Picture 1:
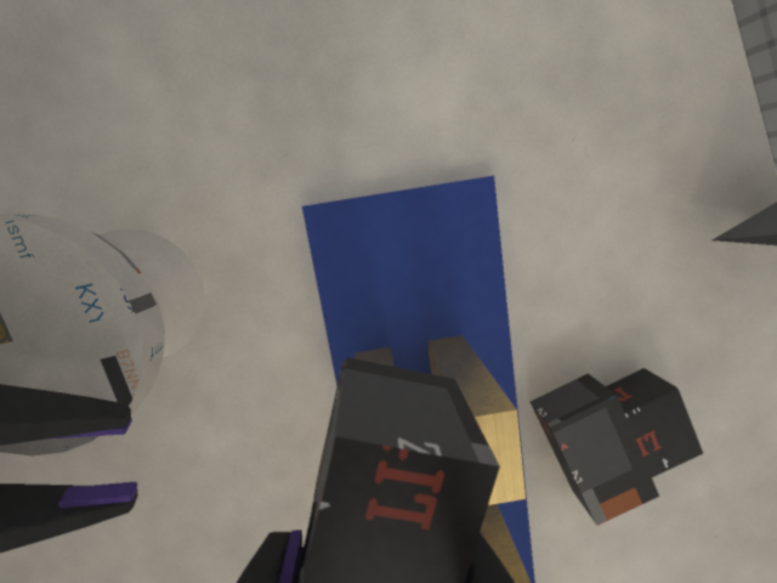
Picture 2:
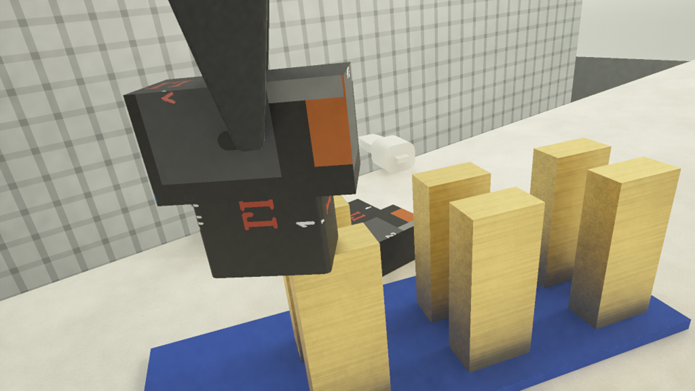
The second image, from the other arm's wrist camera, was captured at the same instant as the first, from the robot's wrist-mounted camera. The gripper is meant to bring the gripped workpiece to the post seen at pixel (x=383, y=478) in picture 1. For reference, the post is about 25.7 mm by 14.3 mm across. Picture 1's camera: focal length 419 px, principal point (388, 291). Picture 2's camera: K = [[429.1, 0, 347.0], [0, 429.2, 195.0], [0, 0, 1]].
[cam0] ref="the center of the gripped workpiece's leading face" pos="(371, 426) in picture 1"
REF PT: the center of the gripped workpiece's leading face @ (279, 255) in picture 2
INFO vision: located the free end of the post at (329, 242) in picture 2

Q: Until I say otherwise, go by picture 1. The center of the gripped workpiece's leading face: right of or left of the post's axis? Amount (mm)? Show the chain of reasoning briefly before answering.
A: Leading end at (371, 426), post at (383, 478)
Gap along the axis ≈ 0.3 mm
Pushed straight on, it lands at (371, 425)
Its miss has a component of 10.6 px left
Scale that way ≈ 3.96 px/mm
Offset = 10.6 / 3.96 = 2.7 mm
=> left, 2.7 mm
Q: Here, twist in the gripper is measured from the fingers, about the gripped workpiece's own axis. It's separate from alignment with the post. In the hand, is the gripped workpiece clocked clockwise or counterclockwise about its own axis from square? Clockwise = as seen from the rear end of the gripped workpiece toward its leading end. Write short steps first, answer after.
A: Across its leading end, its midline runs from (329, 418) to (411, 434)
Square in the fingers, that would run from (328, 427) to (413, 425)
So it's rolled about 13° clockwise
=> clockwise
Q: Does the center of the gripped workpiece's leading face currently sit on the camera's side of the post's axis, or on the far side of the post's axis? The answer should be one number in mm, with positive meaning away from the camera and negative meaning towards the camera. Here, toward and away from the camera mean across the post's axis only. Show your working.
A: Picture 1: leading end at (371, 426), post at (383, 478)
Picture 2: leading end at (279, 255), post at (329, 242)
Let g be the gap along the axis, d the offset away from picture 1's camera, and s the offset to the right in picture 1
s ≈ -2.7 mm
In picture 1 it looks -12.0 mm out along the axis: 0.58 g + 0.81 d + 0.02 s = -12.0
In picture 2 it looks -1.6 mm out along the axis: 0.87 g + 0.03 d + 0.5 s = -1.6
Solving: g = 0.2 mm, d = -14.9 mm
=> -14.9
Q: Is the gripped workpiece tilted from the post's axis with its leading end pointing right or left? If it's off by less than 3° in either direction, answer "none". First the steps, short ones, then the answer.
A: Leading end at (371, 426)
30 mm back along its center line: (373, 512)
If it were straight, that would be at (372, 513)
The difference has a component of 1.1 px right
At about 5.63 px/mm, that's 1.1 / 5.63 = 0.2 mm
Its rear end leans asin(0.2 / 30) = 0° that way
=> none
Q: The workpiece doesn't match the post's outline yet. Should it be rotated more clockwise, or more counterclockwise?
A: It should be rotated more counterclockwise.
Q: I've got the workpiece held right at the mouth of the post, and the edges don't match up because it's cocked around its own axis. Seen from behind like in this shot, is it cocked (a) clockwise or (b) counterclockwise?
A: a
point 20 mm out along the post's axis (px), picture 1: (386, 539)
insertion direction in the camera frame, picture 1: [-0.05, -0.20, 0.98]
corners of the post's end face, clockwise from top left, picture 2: (282, 241), (363, 222), (379, 243), (291, 265)
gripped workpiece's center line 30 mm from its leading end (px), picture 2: (259, 154)
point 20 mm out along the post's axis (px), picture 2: (321, 179)
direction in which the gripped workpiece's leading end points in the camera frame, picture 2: [0.10, 0.91, 0.40]
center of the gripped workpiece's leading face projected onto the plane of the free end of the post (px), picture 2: (279, 256)
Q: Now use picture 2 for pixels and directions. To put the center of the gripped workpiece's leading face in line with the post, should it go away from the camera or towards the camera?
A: away
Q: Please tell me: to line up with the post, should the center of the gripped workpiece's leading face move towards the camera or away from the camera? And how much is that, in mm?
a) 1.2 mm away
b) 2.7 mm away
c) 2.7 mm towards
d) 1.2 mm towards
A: b
